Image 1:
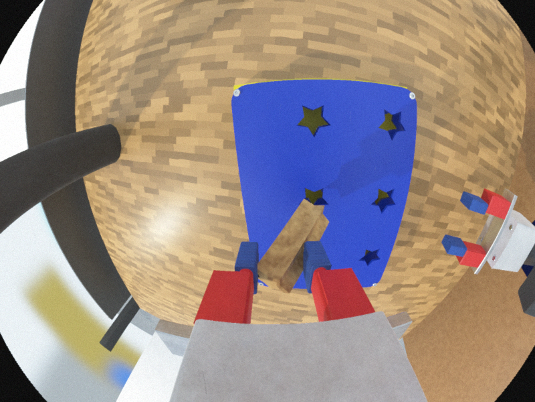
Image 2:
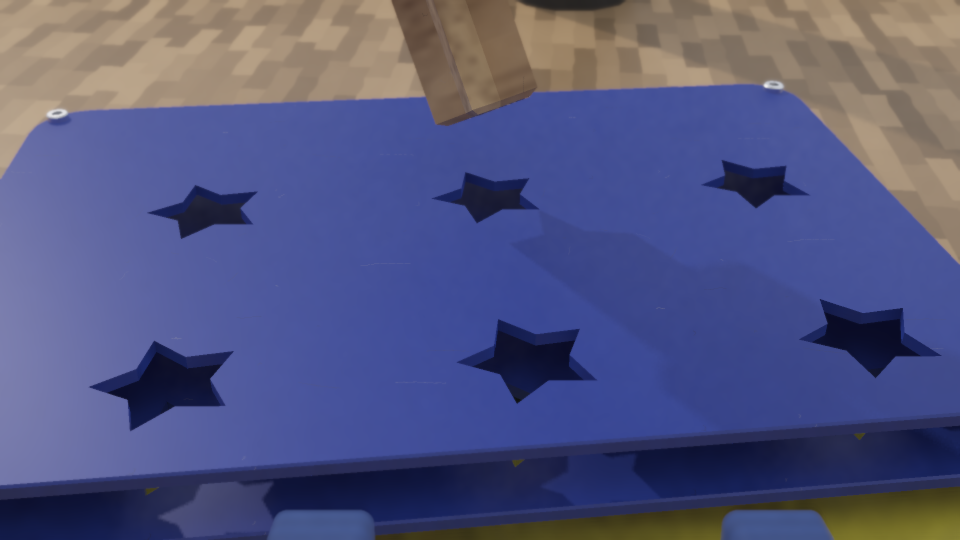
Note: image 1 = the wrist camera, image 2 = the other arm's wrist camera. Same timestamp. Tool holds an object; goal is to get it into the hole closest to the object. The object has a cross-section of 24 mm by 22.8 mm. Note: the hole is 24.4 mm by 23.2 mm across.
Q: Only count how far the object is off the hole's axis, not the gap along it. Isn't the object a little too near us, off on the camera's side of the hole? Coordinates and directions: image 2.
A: No
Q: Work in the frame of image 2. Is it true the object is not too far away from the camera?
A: No
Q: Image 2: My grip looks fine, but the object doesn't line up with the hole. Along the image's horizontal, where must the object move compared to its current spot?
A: To the left of it.
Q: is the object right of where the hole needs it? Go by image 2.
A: yes
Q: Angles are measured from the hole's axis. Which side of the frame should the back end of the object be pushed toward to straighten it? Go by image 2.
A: Right
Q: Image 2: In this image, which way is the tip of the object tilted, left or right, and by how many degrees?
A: Right, 20 degrees
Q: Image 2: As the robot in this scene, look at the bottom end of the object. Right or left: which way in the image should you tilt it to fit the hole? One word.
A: left
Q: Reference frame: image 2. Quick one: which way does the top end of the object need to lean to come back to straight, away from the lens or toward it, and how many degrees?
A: Toward the lens, 24°
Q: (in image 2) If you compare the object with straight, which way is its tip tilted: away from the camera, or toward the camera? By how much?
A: Toward the camera, 24 degrees
